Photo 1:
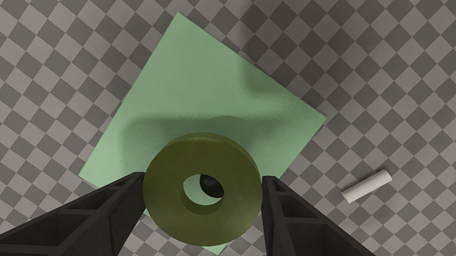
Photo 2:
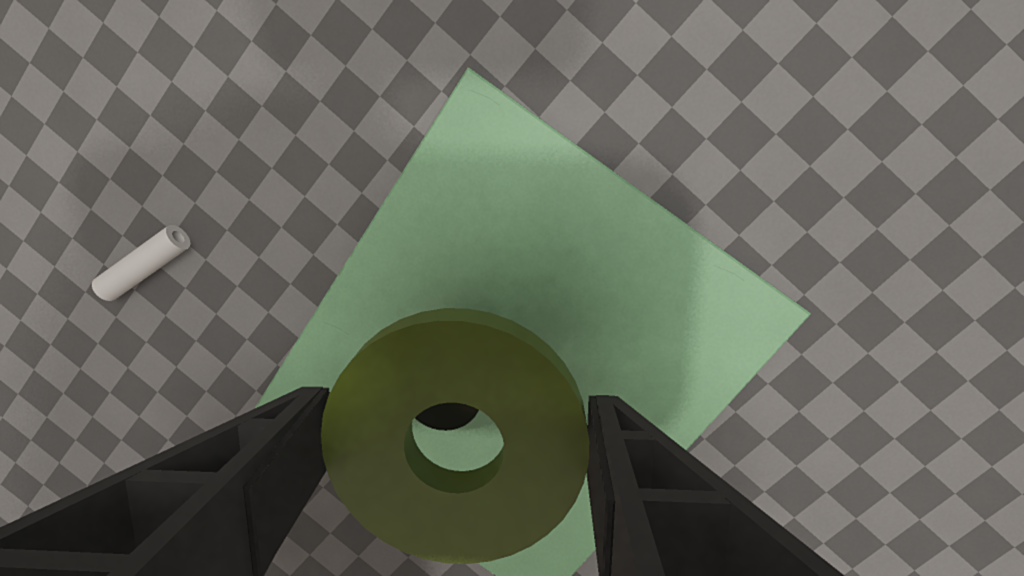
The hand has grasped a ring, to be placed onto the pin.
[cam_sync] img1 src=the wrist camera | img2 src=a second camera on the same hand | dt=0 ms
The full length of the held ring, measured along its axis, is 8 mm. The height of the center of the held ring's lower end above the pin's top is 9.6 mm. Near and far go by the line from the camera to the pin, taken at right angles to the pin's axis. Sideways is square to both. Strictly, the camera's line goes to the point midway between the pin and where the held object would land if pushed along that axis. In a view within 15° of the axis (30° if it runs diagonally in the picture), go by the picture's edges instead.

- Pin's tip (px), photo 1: (217, 181)
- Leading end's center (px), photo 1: (204, 186)
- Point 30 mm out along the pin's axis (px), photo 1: (216, 218)
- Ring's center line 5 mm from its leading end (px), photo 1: (202, 191)
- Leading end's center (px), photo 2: (459, 428)
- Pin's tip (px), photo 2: (441, 393)
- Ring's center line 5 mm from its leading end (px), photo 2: (455, 441)
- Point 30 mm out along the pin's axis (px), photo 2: (399, 472)
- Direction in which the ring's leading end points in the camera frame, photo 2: [0.06, -0.25, 0.97]
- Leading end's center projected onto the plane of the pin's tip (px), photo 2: (468, 406)
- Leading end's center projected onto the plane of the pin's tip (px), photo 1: (205, 176)
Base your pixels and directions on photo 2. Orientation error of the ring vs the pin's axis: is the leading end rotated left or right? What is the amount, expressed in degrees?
Left, 3.7 degrees
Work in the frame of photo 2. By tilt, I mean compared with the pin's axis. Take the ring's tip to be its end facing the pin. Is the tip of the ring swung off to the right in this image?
No.
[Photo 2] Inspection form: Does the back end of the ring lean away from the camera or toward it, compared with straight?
The back end leans 1.8° toward the camera.
